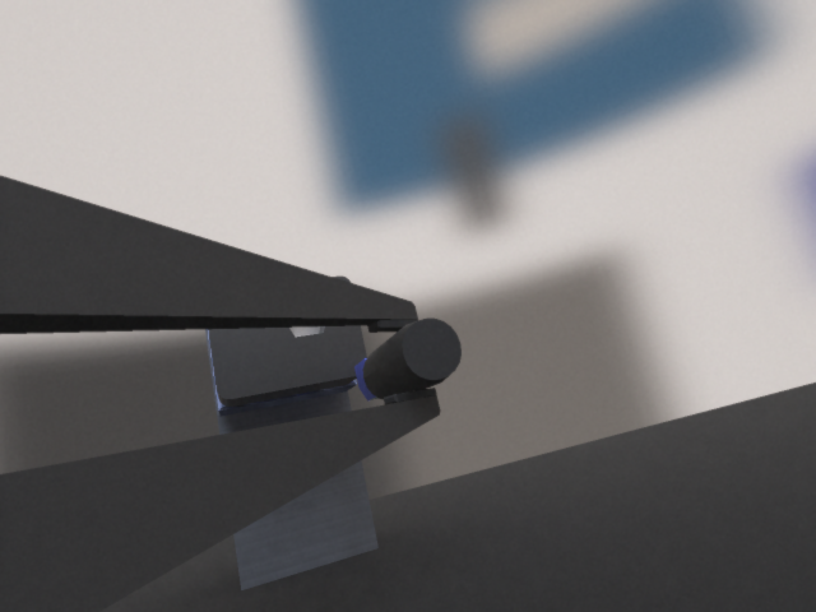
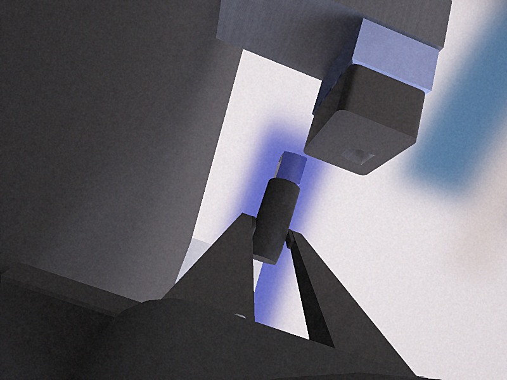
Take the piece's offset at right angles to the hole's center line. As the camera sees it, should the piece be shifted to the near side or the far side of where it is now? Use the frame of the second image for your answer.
the near side
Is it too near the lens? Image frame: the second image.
No
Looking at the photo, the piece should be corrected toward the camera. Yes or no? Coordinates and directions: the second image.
Yes
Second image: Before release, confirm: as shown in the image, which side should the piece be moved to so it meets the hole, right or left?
Right
